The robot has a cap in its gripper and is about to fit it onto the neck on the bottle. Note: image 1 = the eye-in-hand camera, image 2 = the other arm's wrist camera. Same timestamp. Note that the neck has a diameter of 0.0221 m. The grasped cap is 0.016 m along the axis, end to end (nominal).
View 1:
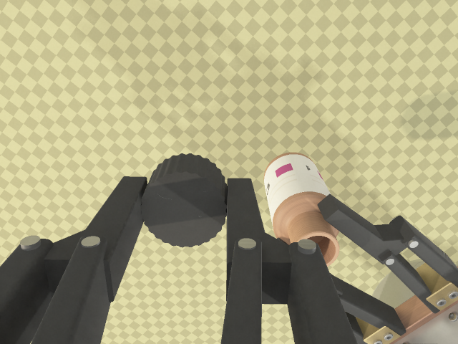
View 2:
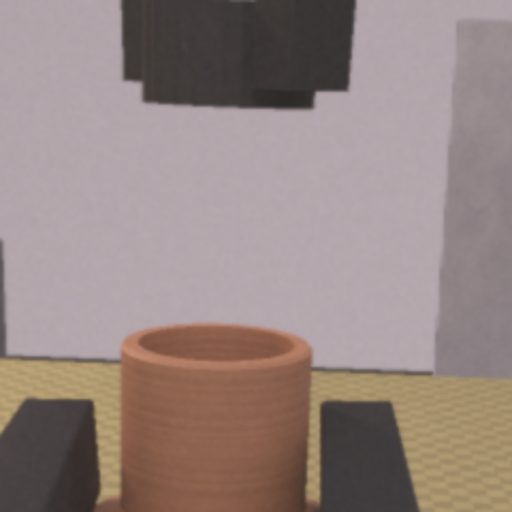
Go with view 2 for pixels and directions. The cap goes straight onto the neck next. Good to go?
Not yet. Move the cap 0.9 mm to the left and 73.2 mm nearer to the camera. Then slide it straight on.
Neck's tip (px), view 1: (316, 251)
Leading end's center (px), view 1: (188, 189)
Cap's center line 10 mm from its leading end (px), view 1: (185, 202)
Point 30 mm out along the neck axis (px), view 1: (331, 295)
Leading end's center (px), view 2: (228, 105)
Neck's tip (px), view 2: (217, 342)
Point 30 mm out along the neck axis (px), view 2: (222, 71)
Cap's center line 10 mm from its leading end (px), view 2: (230, 43)
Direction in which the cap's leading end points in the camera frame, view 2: [-0.04, 0.96, 0.27]
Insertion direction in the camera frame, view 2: [-0.04, 0.96, 0.27]
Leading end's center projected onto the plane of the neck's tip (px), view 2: (225, 249)
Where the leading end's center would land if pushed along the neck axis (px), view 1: (193, 164)
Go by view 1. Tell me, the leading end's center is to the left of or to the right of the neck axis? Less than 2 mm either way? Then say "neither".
Left
